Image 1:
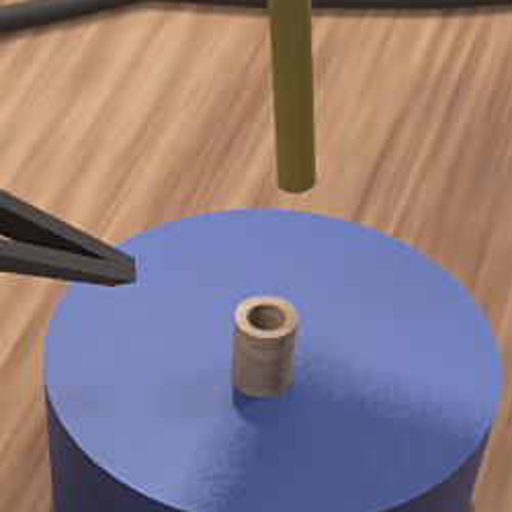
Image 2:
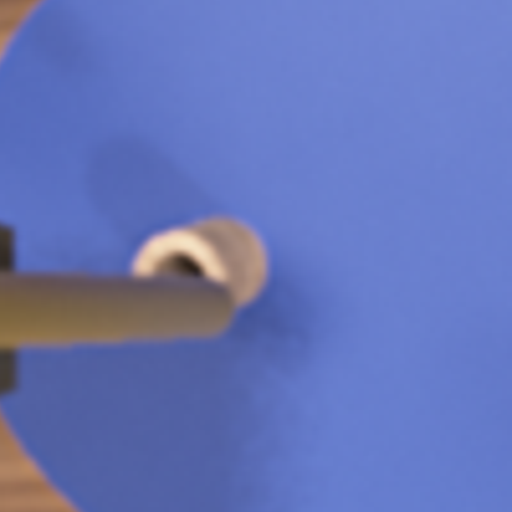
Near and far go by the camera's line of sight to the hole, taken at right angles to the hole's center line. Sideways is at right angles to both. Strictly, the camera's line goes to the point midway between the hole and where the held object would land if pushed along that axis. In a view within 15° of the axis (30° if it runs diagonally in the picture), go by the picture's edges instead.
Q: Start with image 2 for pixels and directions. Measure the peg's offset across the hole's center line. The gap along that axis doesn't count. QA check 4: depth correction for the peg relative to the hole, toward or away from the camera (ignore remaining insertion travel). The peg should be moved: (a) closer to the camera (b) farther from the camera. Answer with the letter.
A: b

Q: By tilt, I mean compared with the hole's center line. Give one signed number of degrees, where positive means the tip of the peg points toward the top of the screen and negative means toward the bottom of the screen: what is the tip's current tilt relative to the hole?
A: -7

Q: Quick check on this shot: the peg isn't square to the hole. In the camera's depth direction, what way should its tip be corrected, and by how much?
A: Toward the camera, 6°

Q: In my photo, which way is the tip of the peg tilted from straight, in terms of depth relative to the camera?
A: Away from the camera
